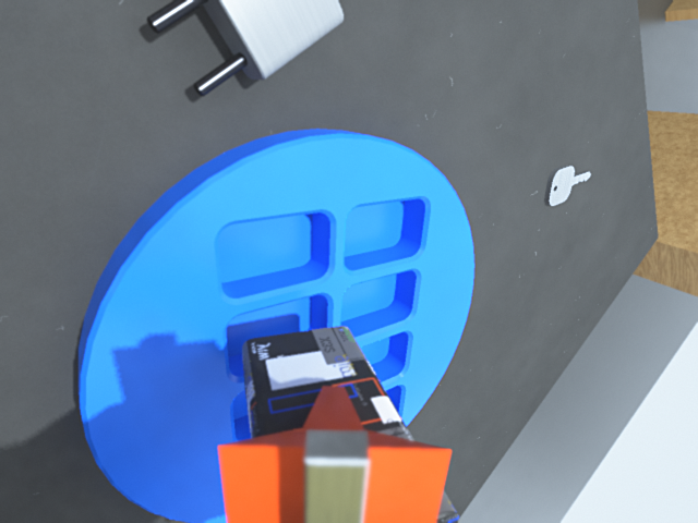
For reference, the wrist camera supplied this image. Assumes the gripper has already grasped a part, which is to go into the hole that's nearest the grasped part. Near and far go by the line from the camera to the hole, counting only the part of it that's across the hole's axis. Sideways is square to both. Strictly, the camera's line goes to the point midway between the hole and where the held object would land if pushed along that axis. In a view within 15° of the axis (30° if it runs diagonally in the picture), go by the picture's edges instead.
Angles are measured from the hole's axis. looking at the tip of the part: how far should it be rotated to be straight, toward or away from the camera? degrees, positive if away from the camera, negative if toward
-8°

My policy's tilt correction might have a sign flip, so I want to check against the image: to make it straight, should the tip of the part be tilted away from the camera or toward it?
The tip should be tilted toward the camera.

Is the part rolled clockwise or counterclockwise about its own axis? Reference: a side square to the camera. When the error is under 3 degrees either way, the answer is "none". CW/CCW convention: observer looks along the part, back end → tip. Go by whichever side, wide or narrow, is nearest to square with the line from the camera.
Clockwise

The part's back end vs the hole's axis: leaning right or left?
Left

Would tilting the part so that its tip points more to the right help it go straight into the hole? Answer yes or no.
no

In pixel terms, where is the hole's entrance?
[283, 336]

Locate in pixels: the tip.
[298, 358]

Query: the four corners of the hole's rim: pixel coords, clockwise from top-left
[226, 321], [330, 293], [328, 349], [231, 383]

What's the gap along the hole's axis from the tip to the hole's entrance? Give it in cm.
1.46 cm

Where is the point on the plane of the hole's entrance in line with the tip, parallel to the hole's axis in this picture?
[282, 339]
